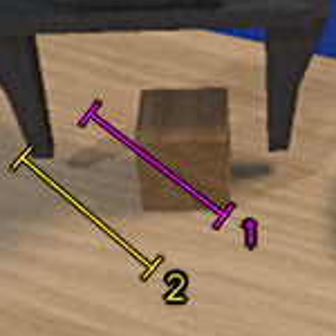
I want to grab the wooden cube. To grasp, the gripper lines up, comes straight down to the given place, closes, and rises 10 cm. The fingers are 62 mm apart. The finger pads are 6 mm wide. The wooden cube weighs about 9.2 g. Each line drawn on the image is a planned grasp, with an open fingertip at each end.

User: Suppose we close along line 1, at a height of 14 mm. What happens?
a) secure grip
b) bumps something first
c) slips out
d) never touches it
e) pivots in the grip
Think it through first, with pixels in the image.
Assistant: Open fingertips: (89, 113) and (224, 215)
Way in: clear.
The fingers overlap it by 11 mm from their tips.
They meet a corner or a slope.
That's too steep for friction to hold.
Answer: c
